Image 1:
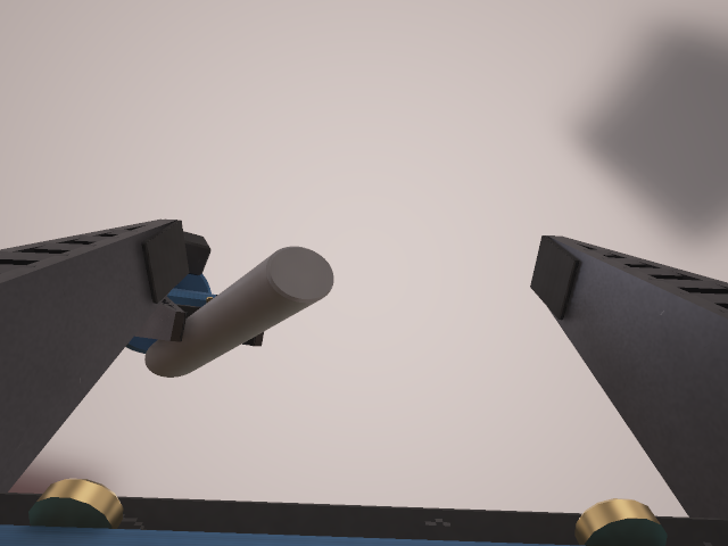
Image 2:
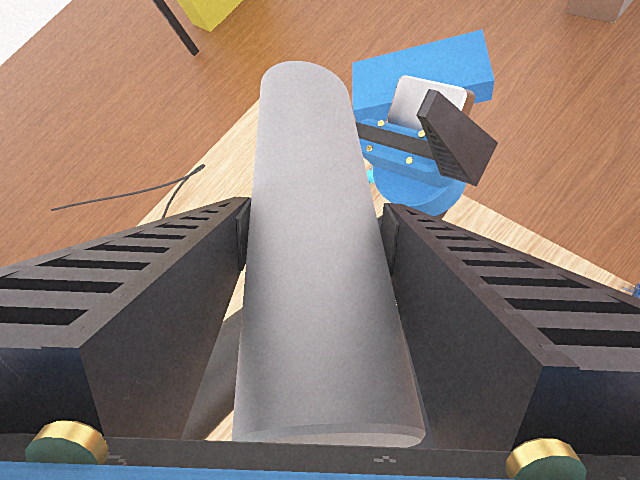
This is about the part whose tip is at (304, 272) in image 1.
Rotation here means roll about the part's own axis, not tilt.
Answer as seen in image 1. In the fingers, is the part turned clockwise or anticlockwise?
anticlockwise
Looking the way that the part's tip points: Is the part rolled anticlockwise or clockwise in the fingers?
clockwise
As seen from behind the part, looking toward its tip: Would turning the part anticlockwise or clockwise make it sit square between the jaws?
anticlockwise
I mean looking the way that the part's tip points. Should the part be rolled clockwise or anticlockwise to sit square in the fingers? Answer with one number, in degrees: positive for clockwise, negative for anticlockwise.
-19
